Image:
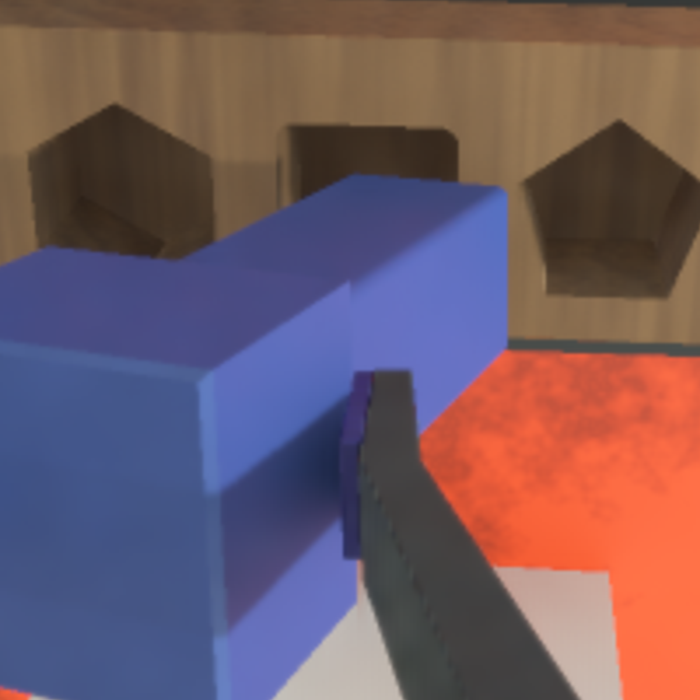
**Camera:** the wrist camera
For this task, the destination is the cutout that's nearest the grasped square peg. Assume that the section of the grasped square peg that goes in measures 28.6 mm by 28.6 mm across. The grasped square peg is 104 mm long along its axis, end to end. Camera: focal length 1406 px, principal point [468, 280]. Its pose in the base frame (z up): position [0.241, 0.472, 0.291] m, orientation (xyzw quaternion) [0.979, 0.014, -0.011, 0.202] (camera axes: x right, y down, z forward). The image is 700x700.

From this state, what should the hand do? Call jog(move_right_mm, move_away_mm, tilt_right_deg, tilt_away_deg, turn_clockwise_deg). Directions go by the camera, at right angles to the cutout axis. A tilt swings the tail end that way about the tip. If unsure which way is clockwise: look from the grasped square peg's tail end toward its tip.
jog(-11.8, -3.0, 20, 2, 2)

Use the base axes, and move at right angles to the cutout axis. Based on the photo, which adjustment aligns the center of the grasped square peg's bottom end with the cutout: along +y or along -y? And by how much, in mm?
+y, 5.1 mm

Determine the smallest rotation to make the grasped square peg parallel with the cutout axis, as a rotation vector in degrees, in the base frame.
[6, 19, 0]

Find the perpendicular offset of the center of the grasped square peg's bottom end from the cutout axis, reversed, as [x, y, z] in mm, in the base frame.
[-11.1, 5.1, 0.0]

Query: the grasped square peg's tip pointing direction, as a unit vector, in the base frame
[0.32, -0.09, -0.94]
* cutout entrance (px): [367, 212]
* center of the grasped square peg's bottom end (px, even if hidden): [428, 262]
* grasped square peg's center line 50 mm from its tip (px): [290, 360]
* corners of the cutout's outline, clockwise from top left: [274, 122], [458, 128], [455, 297], [280, 291]
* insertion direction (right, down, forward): [0.03, -0.40, 0.92]
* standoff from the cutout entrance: 9.1 mm
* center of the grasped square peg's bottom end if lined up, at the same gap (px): [361, 231]
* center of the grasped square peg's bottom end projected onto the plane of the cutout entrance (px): [431, 241]
